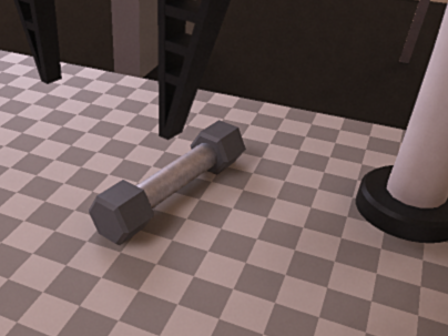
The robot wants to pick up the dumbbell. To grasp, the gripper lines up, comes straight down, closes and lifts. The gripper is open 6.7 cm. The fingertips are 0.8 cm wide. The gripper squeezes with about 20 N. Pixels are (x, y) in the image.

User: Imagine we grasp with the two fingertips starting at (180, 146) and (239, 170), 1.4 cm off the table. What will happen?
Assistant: It swings in the fingers, since they grip too far from its center of mass.
